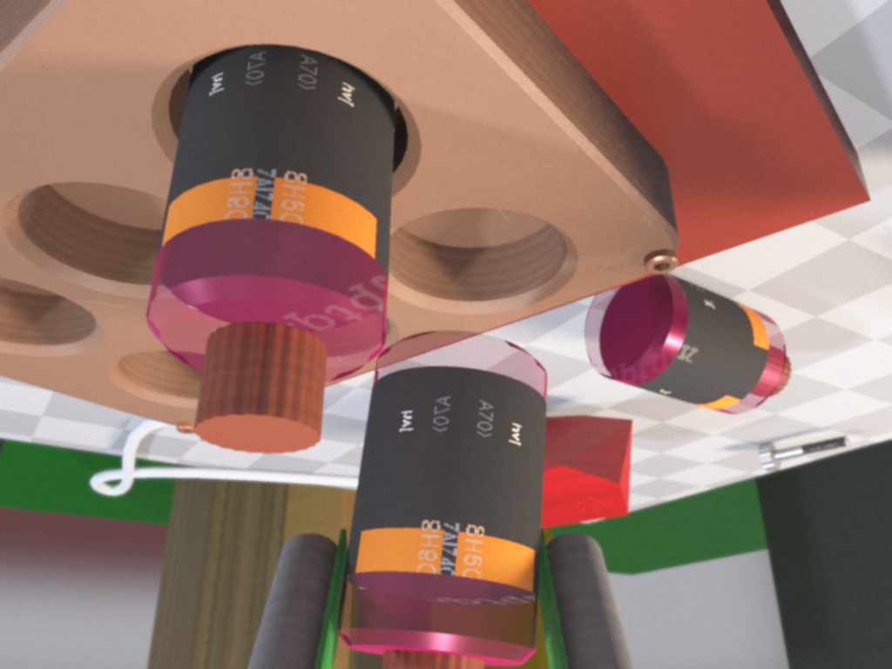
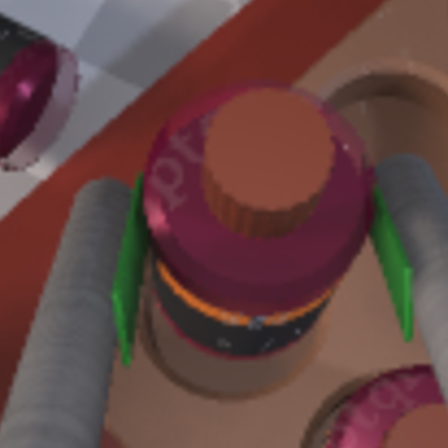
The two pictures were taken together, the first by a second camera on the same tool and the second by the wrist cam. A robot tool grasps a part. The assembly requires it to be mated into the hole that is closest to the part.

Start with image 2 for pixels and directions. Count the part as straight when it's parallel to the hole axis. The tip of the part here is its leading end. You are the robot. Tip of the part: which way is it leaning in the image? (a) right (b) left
b

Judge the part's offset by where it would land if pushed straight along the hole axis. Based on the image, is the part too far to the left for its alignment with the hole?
No
